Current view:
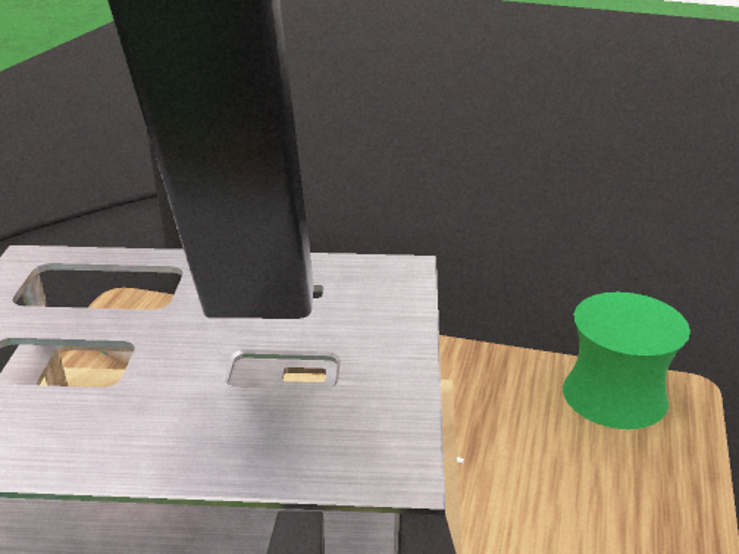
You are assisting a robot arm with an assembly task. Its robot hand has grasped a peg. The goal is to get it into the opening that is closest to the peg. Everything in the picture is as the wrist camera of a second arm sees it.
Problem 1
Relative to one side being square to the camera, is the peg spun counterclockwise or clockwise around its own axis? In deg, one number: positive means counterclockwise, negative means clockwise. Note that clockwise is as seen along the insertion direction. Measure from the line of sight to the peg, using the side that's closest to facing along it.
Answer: -15

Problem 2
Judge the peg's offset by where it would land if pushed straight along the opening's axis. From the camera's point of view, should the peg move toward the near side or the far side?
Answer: Toward the near side.

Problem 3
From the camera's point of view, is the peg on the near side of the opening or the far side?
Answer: The far side.

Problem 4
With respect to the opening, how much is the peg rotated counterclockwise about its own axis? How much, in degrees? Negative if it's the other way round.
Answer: +1

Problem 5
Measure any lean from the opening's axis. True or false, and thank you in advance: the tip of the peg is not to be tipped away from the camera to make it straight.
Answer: True

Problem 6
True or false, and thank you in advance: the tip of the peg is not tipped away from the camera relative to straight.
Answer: False

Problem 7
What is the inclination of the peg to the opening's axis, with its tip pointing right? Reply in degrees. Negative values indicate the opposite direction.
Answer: +4

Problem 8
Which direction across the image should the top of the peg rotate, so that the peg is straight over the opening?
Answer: Right

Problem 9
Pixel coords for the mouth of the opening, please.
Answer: (283, 368)

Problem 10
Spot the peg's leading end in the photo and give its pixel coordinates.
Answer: (258, 296)

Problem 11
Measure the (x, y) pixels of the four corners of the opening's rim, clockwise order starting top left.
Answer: (235, 350), (338, 353), (334, 387), (225, 384)

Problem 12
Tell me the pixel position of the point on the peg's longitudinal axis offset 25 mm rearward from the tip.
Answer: (238, 200)

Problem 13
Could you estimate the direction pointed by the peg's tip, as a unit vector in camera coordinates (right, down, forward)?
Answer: [0.03, 0.58, 0.81]

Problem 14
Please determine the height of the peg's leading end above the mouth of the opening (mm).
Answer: 15

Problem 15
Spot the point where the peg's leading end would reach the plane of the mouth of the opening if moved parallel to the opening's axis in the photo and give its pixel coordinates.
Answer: (264, 360)
